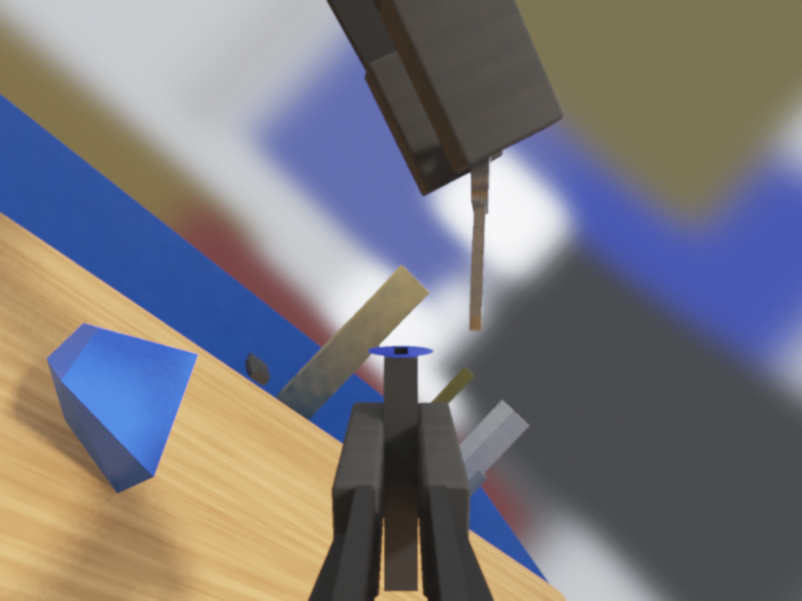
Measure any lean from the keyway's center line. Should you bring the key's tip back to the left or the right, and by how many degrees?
The right, 2°
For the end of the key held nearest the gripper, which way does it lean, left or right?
right
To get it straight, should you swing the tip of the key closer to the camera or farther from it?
farther
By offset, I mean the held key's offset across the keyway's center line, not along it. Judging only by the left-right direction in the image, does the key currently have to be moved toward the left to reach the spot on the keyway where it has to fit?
Yes
